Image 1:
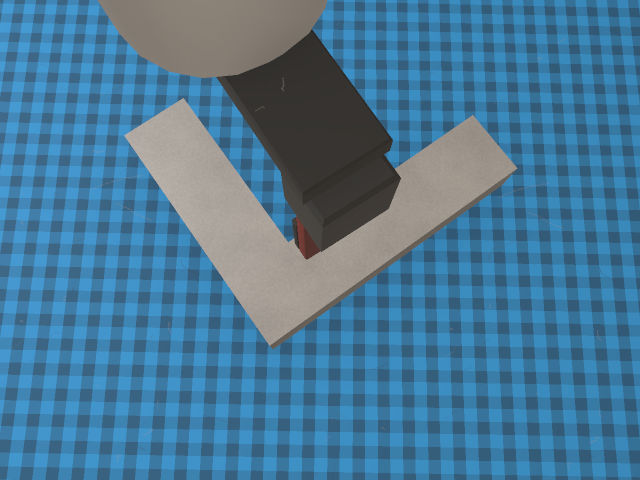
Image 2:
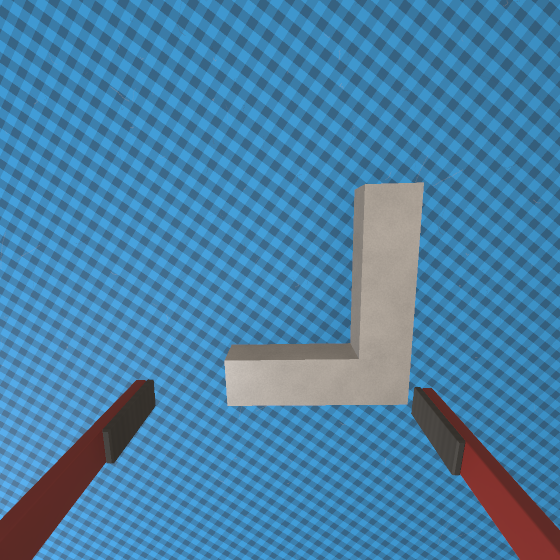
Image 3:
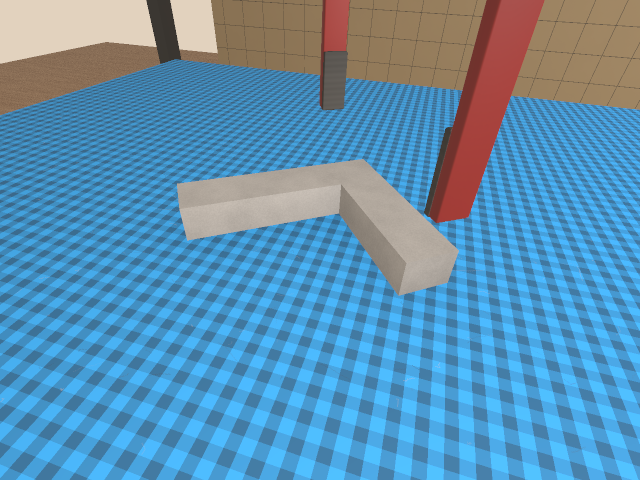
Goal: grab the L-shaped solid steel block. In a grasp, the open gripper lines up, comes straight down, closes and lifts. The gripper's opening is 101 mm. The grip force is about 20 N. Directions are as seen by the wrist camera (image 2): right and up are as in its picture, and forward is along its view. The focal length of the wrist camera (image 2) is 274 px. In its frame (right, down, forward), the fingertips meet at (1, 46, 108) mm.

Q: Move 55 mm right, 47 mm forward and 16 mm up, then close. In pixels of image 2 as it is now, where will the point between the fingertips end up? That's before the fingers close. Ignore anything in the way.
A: (379, 332)

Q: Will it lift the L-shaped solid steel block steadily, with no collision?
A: Yes.
